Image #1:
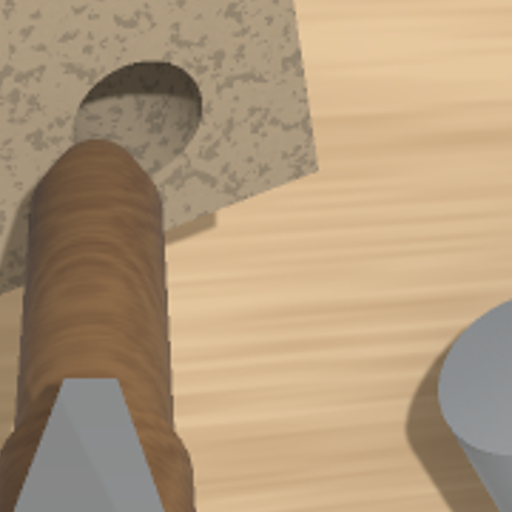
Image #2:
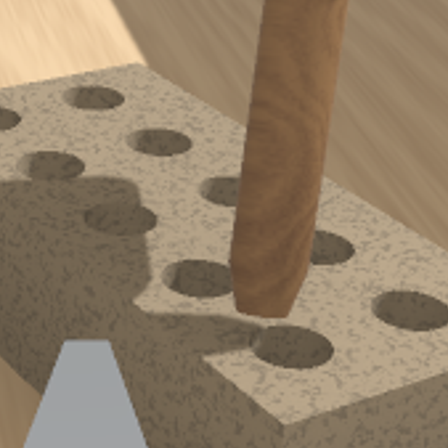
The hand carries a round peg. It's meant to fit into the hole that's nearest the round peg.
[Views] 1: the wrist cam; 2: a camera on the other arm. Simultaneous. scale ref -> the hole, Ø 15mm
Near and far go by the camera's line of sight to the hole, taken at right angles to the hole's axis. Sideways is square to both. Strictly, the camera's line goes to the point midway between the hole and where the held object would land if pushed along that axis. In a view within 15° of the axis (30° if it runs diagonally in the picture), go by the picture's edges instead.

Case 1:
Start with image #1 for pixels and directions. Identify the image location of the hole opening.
(137, 121)
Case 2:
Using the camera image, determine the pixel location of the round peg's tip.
(96, 178)
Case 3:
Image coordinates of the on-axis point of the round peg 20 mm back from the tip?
(95, 269)
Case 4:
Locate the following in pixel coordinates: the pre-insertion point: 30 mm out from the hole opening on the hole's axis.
(235, 291)
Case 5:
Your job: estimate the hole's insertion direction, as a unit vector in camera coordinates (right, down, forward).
[-0.29, -0.71, 0.64]
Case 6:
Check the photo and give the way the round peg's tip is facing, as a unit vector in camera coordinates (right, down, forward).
[0.02, -0.61, 0.79]
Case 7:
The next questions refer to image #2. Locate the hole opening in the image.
(291, 346)
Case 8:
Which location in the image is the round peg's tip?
(261, 313)
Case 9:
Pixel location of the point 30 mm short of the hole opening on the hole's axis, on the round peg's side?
(314, 188)
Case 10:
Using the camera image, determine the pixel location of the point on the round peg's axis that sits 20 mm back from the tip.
(277, 198)
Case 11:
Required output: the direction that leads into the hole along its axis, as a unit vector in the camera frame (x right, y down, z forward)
[-0.04, 0.80, 0.59]
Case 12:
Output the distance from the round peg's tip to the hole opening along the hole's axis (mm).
3.9
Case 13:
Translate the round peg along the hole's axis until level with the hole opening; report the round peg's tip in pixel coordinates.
(259, 332)
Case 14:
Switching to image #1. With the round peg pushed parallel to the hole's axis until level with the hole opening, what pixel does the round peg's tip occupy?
(85, 157)
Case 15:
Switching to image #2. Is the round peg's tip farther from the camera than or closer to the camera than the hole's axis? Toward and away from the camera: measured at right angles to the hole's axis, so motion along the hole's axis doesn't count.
Farther
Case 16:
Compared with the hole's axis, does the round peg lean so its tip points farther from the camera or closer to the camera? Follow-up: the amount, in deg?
21° closer
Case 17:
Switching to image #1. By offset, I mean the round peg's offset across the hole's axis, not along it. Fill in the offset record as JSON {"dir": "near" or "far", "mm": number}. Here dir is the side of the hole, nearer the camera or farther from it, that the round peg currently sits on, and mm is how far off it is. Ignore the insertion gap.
{"dir": "far", "mm": 0.7}
